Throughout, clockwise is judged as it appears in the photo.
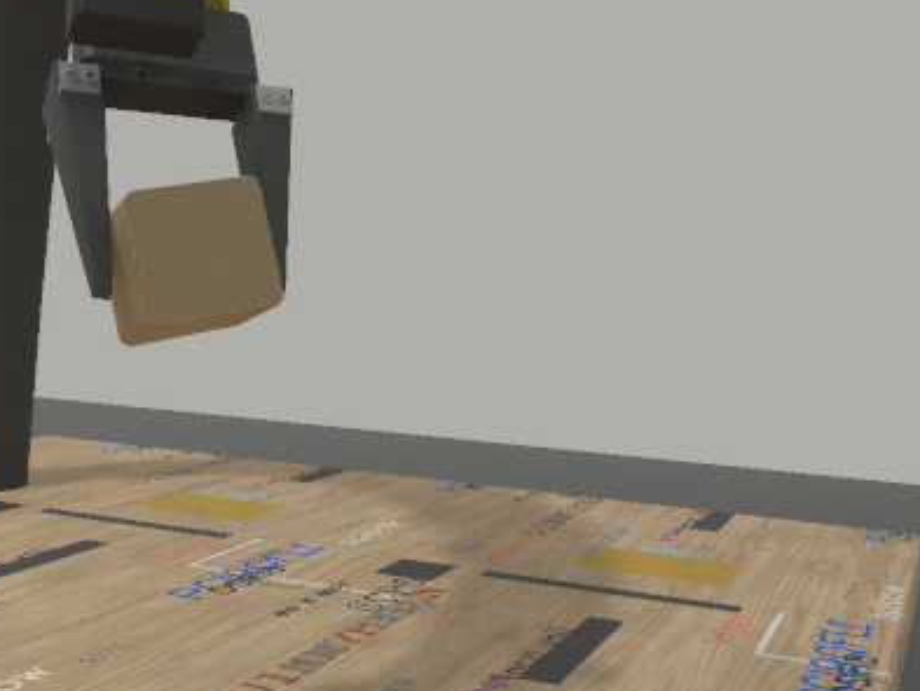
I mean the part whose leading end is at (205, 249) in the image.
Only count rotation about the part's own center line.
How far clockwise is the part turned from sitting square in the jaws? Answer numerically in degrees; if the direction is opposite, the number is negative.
-12
